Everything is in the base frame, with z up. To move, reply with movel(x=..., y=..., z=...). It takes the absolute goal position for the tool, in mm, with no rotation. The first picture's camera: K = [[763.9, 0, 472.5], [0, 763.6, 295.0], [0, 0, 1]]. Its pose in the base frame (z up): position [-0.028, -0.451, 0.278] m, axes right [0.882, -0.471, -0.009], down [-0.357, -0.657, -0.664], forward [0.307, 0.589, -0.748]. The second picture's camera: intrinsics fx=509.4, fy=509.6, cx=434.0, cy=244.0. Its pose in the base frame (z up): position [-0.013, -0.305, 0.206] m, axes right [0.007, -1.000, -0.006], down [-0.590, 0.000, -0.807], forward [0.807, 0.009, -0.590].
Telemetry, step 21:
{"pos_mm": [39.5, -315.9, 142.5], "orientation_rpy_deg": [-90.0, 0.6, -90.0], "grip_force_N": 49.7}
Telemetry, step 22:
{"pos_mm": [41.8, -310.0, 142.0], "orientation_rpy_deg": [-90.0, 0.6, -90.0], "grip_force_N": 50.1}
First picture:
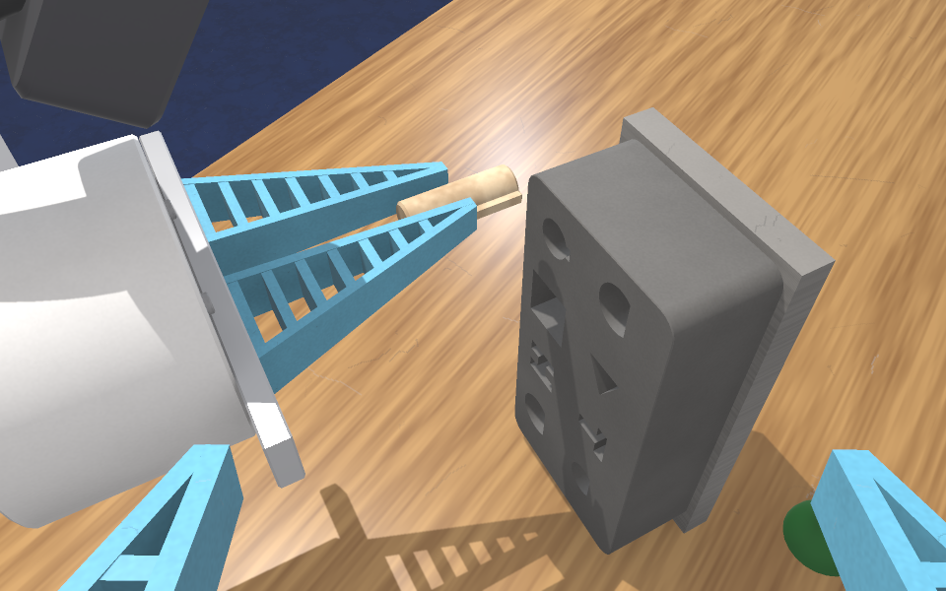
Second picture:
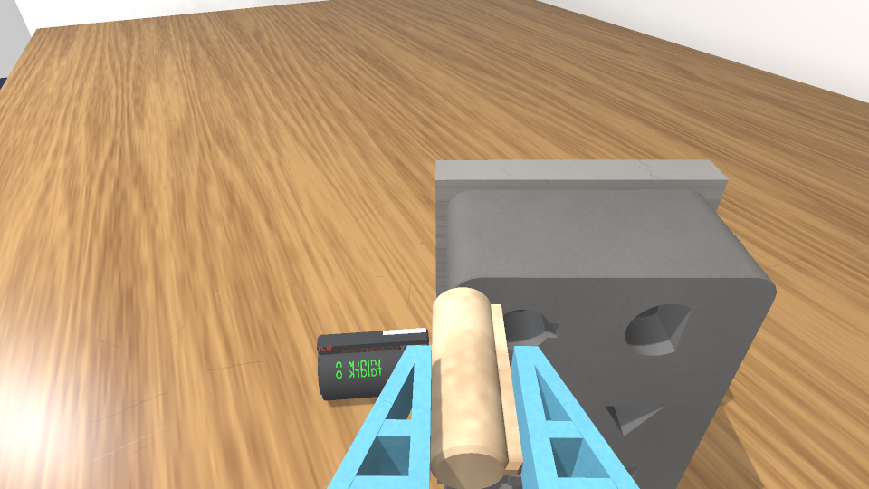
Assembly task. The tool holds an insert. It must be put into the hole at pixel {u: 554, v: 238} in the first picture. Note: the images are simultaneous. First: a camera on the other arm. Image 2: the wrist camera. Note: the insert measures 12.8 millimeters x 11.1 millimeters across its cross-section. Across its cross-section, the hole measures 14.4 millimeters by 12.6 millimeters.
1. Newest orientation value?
[-90.0, 0.6, -90.0]

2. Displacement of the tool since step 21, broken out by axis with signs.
[2.3, 5.9, -0.5]

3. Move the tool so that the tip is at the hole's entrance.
movel(x=49.0, y=-323.4, z=128.2)
